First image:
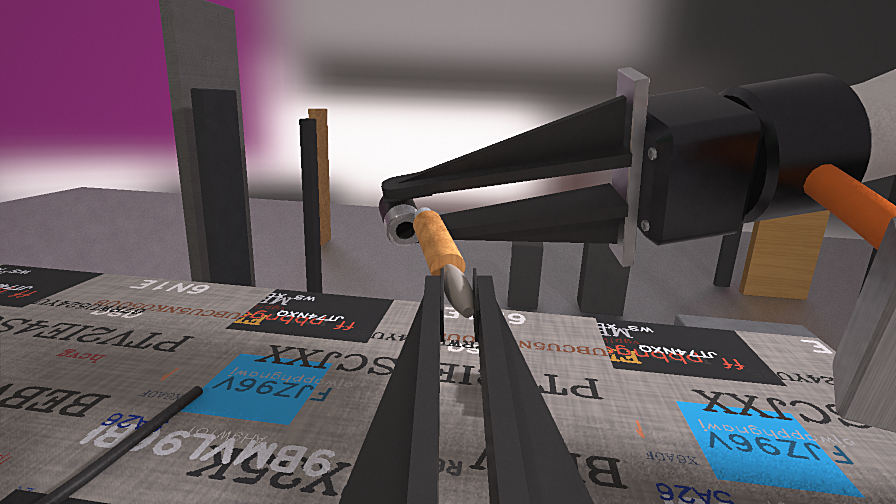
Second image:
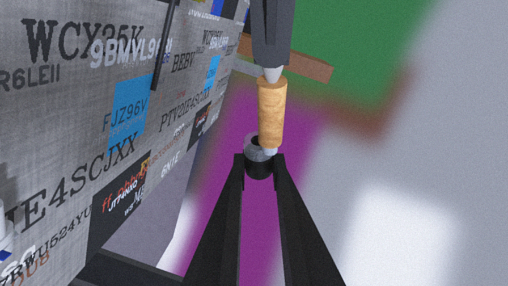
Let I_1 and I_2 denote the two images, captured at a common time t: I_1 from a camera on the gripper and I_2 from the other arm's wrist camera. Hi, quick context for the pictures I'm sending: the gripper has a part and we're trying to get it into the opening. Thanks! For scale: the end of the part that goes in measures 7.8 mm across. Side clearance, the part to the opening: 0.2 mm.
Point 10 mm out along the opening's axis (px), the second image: (258, 126)

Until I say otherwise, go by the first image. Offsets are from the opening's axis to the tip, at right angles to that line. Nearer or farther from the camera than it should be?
nearer

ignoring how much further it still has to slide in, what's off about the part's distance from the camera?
it's too close
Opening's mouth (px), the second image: (258, 140)
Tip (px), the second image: (269, 150)
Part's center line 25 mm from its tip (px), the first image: (437, 245)
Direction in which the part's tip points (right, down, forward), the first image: [-0.25, -0.53, 0.81]
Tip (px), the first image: (423, 215)
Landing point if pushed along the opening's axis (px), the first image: (423, 214)
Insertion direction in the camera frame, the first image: [-0.25, -0.53, 0.81]
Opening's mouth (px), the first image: (405, 230)
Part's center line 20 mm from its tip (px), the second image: (270, 120)
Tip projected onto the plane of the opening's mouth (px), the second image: (269, 151)

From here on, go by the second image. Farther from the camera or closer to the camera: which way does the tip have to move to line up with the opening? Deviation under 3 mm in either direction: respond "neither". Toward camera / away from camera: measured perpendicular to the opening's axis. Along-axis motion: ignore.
Farther
